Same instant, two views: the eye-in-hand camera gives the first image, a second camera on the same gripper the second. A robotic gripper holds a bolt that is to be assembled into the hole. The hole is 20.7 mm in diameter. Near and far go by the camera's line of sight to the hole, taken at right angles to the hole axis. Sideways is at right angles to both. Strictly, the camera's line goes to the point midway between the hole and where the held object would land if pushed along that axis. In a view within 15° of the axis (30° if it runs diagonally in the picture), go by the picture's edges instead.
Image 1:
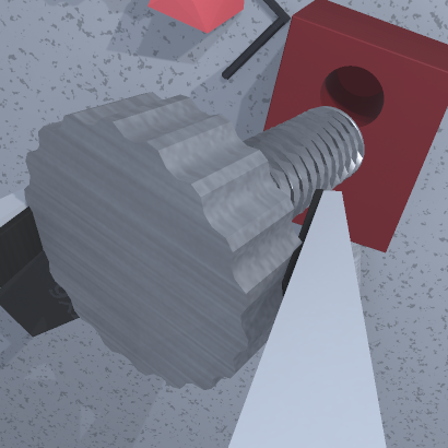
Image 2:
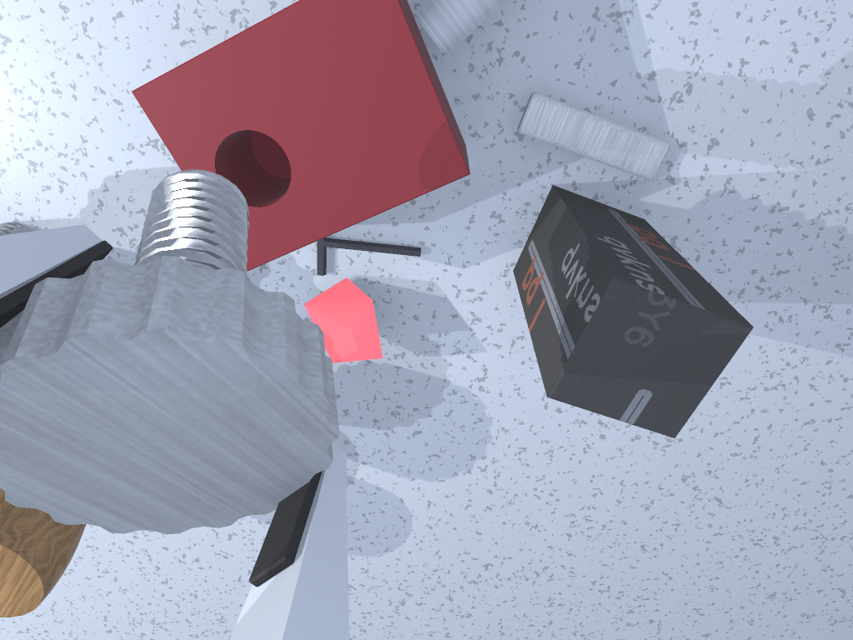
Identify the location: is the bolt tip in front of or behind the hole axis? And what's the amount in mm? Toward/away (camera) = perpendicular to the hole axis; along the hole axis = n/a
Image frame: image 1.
0.0 mm
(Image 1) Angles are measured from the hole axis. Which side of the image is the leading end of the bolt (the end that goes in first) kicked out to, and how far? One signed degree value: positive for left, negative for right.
-21°
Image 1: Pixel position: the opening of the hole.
(351, 97)
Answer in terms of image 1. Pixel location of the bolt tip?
(332, 142)
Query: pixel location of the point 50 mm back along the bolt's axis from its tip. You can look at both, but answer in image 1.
(180, 231)
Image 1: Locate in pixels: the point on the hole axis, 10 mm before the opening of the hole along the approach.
(347, 107)
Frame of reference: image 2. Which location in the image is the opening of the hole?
(253, 169)
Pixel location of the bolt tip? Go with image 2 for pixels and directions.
(201, 208)
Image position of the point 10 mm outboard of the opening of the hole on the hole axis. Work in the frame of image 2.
(241, 178)
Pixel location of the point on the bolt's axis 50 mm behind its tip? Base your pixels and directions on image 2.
(175, 391)
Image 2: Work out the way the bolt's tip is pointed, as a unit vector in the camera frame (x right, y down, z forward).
[-0.19, -0.70, 0.69]
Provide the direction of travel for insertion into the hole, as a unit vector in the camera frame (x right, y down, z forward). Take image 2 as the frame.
[0.03, -0.46, 0.89]
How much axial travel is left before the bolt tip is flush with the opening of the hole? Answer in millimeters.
36.6 mm
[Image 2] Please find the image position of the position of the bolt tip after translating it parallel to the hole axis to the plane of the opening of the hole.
(253, 169)
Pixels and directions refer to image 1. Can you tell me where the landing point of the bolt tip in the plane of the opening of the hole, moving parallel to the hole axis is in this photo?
(351, 97)
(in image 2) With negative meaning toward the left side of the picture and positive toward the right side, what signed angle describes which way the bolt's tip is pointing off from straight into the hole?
-13°
